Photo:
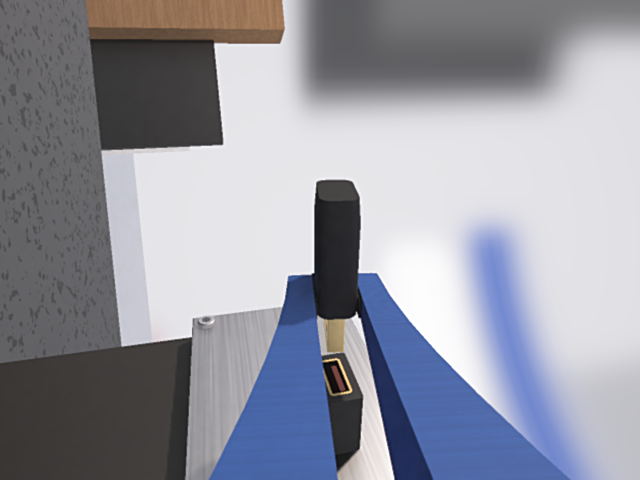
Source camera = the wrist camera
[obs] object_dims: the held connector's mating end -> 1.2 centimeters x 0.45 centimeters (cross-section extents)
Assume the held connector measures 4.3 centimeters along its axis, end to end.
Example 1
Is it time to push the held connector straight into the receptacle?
Not yet. Roll the held connector 10° anticlockwise, as seen from its tail end. Move the held connector 1 mm to the right and 6 mm nearer to the camera. Then slide it straight in.
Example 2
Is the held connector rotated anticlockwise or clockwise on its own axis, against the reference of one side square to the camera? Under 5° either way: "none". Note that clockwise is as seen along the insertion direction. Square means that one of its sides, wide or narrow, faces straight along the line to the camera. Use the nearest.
Anticlockwise
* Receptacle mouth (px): (335, 376)
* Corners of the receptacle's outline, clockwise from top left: (321, 362), (337, 359), (350, 391), (332, 394)
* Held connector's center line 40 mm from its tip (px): (336, 200)
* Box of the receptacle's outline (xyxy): [321, 359, 350, 394]
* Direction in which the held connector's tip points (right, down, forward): [-0.01, 0.91, 0.42]
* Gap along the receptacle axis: 8 mm
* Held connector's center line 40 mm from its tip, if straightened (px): (336, 200)
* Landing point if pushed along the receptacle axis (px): (332, 361)
